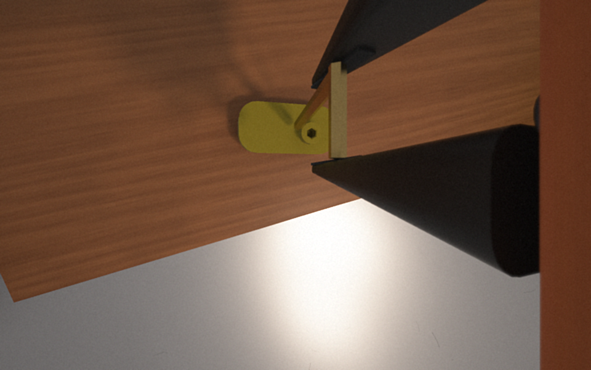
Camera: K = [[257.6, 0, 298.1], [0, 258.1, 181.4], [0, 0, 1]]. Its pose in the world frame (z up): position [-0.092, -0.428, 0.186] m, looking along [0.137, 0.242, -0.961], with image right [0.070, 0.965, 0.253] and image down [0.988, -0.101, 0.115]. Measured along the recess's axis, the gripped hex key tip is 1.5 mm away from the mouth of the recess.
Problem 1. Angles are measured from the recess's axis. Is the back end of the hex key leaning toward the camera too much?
Yes

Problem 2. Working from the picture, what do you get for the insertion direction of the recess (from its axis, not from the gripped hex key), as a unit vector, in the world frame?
[0.00, 0.00, -1.00]

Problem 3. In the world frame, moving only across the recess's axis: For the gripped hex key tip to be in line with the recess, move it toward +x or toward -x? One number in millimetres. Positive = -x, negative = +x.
-4.9

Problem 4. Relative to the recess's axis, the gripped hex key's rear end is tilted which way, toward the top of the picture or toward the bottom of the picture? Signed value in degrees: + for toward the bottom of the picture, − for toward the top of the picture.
-8

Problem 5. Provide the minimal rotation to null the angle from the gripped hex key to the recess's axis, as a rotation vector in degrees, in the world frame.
[-4, 7, 0]

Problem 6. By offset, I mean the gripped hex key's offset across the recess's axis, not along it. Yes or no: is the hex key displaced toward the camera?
Yes

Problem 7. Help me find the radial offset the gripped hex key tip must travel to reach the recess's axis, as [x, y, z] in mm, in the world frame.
[4.9, 9.2, 0.0]

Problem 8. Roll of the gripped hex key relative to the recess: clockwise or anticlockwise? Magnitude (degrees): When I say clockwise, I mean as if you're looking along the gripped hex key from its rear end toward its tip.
0 degrees

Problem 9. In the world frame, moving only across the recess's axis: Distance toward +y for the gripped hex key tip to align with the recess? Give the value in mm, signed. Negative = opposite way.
+9.2

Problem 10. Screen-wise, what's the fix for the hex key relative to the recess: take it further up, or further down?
Take it further down on the screen.

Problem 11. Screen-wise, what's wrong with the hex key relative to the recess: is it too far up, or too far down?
It's too far up on the screen.
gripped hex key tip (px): (298, 125)
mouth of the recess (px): (311, 133)
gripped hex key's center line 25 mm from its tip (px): (305, 115)
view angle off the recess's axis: 18 degrees
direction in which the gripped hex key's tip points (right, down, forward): [-0.17, 0.00, 0.99]
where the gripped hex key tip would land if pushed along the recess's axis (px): (297, 126)
